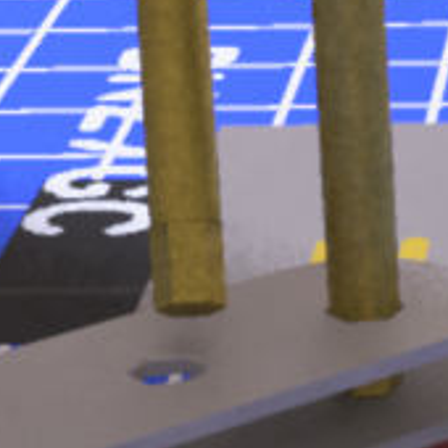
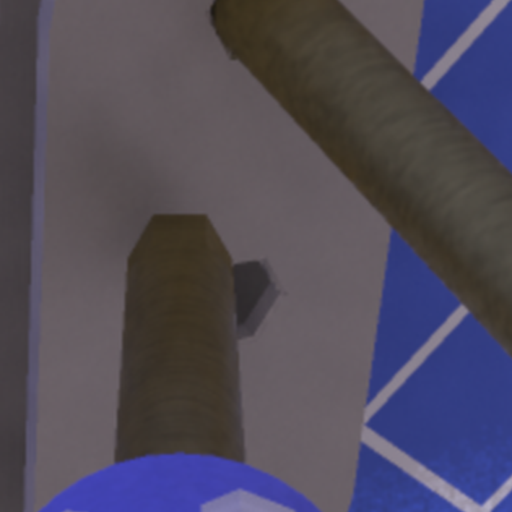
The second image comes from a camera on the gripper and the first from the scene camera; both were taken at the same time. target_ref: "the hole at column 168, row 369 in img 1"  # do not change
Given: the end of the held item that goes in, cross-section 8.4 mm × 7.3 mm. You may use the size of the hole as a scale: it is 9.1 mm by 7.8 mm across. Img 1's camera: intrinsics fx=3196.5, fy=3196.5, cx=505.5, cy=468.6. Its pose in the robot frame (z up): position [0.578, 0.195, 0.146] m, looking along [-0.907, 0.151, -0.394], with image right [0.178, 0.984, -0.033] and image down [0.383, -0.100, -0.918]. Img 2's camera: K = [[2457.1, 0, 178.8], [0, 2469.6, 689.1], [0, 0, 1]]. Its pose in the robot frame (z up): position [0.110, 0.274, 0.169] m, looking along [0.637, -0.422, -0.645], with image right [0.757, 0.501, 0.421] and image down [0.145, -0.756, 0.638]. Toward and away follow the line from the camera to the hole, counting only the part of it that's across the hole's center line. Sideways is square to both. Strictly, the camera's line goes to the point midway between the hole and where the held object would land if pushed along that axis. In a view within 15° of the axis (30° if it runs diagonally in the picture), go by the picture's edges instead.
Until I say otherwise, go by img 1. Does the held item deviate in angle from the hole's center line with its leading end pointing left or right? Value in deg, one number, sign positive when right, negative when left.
-1

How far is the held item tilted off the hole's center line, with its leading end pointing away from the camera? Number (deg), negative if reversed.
-31

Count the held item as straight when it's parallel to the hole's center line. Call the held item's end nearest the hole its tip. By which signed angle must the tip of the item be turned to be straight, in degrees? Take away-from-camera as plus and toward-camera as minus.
+31°

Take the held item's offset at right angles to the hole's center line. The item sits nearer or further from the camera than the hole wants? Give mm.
Further, 10.3 mm.

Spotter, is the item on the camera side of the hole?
No
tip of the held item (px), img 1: (190, 312)
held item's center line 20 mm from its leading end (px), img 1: (180, 142)
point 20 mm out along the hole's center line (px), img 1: (154, 199)
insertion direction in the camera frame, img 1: [0.03, 0.92, 0.39]
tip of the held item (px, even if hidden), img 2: (179, 256)
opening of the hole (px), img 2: (234, 305)
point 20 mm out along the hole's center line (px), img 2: (343, 441)
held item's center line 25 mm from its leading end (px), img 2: (179, 355)
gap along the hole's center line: 2.8 mm
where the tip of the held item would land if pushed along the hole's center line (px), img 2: (165, 238)
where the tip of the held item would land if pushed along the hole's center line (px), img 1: (192, 335)

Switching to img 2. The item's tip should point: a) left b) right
a

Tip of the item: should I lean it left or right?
Left.
